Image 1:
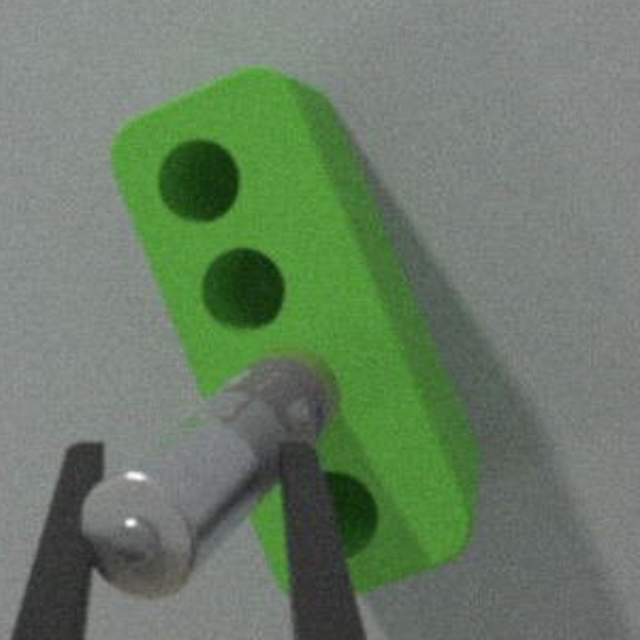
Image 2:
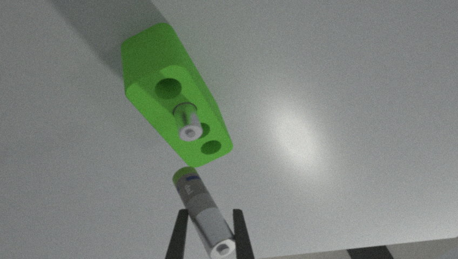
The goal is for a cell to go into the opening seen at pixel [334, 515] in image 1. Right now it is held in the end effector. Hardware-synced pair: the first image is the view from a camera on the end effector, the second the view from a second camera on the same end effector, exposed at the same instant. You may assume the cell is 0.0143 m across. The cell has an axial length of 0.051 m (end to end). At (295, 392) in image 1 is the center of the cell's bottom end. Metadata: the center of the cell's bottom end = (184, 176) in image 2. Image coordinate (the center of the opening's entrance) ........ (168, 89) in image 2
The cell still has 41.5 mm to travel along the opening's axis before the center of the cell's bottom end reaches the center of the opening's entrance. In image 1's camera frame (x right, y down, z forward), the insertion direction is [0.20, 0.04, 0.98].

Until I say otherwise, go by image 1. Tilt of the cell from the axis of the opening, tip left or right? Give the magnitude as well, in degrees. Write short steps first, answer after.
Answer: Tip at (295, 392)
50 mm back along its center line: (136, 538)
If it were straight, that would be at (214, 472)
The difference has a component of 81.3 px left
At about 9.02 px/mm, that's 81.3 / 9.02 = 9.0 mm
Its rear end leans asin(9.0 / 50) = 10° that way, so its tip points right
So: right, 10 deg

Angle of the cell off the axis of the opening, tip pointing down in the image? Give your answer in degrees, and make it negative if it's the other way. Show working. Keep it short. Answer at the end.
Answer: Tip at (295, 392)
50 mm back along its center line: (136, 538)
If it were straight, that would be at (214, 472)
The difference has a component of 74.0 px down in the image
At about 9.42 px/mm, that's 74.0 / 9.42 = 7.9 mm
Its rear end leans asin(7.9 / 50) = 9° that way, so its tip points up in the image
So: -9

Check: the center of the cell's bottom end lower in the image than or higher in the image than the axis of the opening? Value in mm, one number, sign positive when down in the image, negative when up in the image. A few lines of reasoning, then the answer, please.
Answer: Tip at (295, 392), opening at (334, 515)
Gap along the axis ≈ 41.5 mm
Pushed straight in, it lands at (335, 352)
Its miss has a component of 163.4 px up in the image
Scale that way ≈ 5.68 px/mm
Offset = 163.4 / 5.68 = 28.8 mm
So: -28.8
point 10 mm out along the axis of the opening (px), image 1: (326, 531)
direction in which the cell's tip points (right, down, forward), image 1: [0.37, -0.12, 0.92]
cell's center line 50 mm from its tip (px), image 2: (223, 249)
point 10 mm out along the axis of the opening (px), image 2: (171, 100)
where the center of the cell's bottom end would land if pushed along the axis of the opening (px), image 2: (172, 124)
